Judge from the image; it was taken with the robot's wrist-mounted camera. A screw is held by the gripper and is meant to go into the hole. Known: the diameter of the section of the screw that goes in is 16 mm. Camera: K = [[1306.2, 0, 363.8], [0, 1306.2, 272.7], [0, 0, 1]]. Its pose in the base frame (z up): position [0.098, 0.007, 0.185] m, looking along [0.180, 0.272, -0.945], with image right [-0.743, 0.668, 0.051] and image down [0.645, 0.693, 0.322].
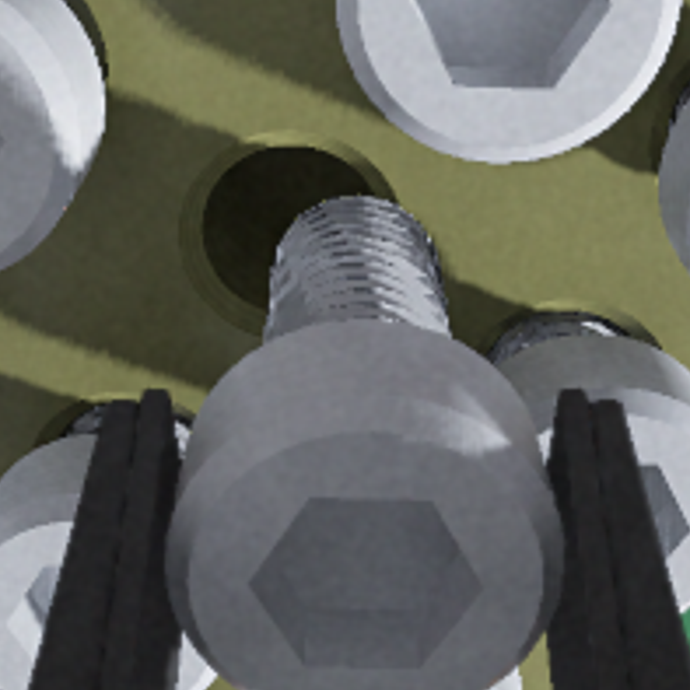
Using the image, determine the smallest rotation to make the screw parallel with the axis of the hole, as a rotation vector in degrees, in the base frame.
[1, 0, 0]
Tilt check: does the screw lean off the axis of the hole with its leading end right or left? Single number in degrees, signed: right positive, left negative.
-1
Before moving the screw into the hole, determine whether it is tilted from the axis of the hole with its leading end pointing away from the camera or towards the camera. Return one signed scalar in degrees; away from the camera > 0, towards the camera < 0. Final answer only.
-1
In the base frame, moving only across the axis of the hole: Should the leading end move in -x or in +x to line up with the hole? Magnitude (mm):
2.6 mm +x
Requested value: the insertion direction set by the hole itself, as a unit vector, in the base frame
[-0.08, -0.02, -1.00]
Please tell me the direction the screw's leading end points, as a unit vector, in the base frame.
[-0.08, -0.04, -1.00]
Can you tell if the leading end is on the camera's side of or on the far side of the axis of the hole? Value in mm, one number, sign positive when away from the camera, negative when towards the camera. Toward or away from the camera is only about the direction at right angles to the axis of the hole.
2.5
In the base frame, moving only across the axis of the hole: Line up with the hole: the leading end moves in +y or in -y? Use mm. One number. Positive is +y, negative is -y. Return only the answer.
-6.2
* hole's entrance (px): x=292, y=239
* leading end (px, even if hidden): x=356, y=269
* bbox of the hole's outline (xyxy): [200, 151, 383, 322]
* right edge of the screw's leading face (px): x=431, y=273
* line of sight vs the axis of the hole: 21 degrees
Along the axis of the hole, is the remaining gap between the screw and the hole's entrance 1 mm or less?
yes
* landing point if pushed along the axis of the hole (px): x=356, y=267
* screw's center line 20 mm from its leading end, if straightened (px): x=356, y=364
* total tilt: 1 degree
